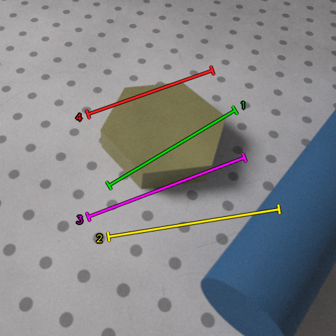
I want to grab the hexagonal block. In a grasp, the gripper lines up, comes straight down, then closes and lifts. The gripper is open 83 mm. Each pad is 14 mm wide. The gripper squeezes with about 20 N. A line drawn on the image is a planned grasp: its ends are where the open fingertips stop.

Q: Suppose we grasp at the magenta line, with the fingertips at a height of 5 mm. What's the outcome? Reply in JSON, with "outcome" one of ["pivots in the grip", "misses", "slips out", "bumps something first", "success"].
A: {"outcome": "slips out"}
